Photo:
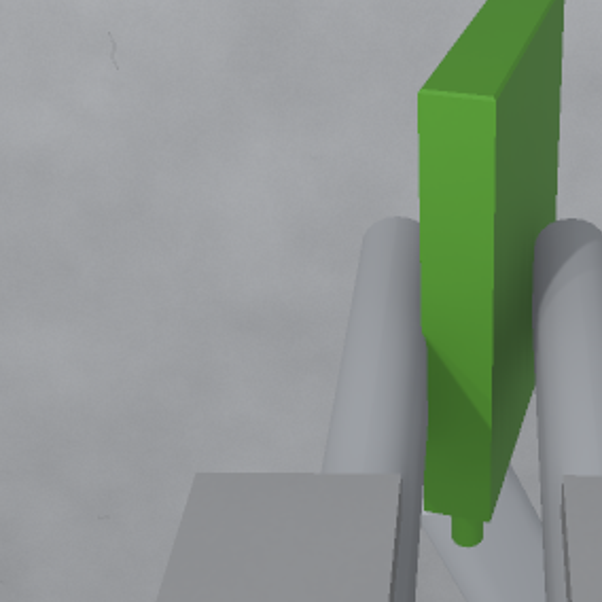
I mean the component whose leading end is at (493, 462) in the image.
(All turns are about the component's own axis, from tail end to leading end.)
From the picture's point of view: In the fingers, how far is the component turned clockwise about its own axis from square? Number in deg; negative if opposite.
13
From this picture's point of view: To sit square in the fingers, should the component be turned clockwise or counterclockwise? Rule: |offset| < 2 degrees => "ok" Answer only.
counterclockwise
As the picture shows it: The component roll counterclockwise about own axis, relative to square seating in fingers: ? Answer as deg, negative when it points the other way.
-13
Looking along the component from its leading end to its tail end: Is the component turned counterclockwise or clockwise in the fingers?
counterclockwise
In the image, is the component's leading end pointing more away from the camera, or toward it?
away
